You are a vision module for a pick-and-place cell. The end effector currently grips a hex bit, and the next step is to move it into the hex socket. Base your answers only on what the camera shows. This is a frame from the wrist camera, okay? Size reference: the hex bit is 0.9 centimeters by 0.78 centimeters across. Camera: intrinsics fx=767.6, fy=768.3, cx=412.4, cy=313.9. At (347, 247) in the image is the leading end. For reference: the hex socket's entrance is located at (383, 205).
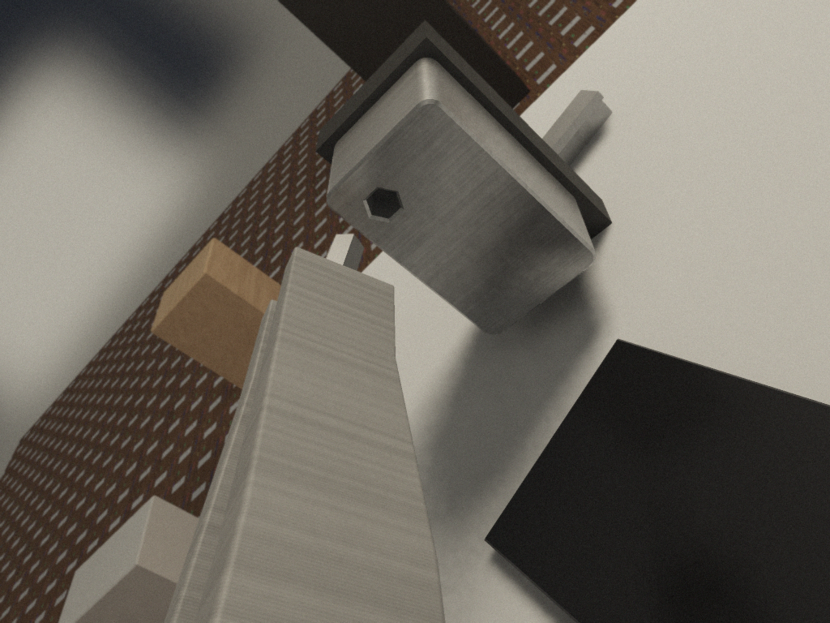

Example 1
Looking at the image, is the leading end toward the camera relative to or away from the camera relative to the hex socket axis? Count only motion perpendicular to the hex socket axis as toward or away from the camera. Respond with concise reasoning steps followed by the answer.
Leading end at (347, 247), hex socket at (383, 205)
Gap along the axis ≈ 19.1 mm
Pushed straight in, it lands at (350, 210)
Its miss has a component of 7.5 px away from the camera
Scale that way ≈ 3.19 px/mm
Offset = 7.5 / 3.19 = 2.4 mm
So: away

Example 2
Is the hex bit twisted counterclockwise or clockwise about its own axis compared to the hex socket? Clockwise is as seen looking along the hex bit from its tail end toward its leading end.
counterclockwise

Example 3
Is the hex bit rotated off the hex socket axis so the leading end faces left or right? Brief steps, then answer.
Leading end at (347, 247)
10 mm back along its center line: (340, 265)
If it were straight, that would be at (345, 268)
The difference has a component of 4.7 px left
At about 4.08 px/mm, that's 4.7 / 4.08 = 1.2 mm
Its tail end leans asin(1.2 / 10) = 7° that way, so its leading end points right
So: right
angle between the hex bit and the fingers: 7°
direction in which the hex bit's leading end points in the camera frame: [0.09, -0.53, 0.84]
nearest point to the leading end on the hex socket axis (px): (382, 241)
